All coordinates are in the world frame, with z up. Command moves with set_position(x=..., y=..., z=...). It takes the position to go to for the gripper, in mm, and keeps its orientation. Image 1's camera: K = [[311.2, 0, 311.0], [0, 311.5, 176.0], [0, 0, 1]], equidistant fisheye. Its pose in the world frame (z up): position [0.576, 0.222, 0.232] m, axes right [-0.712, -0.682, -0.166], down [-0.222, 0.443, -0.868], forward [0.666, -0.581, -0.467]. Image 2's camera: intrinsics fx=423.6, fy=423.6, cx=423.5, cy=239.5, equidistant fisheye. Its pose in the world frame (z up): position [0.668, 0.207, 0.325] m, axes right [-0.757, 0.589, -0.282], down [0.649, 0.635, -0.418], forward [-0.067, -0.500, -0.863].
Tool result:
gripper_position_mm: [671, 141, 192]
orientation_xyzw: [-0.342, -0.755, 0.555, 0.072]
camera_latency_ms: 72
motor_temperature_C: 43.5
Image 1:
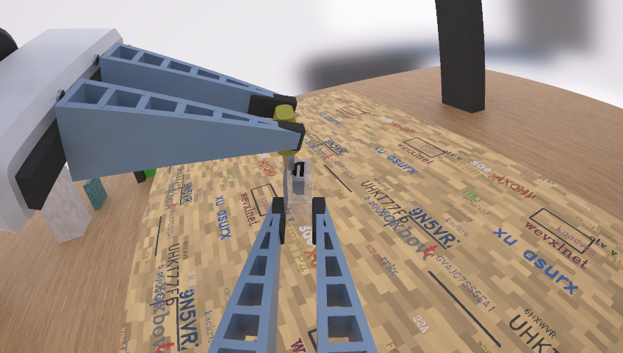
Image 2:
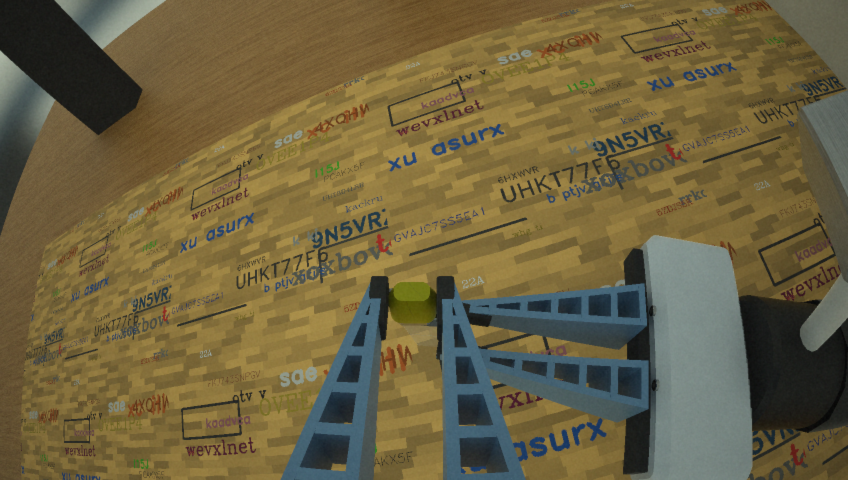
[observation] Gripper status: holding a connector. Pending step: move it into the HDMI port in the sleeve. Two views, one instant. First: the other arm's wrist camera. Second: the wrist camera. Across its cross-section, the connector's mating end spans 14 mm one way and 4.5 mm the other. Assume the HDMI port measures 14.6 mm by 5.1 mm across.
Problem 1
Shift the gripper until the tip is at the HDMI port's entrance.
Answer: set_position(x=664, y=141, z=189)
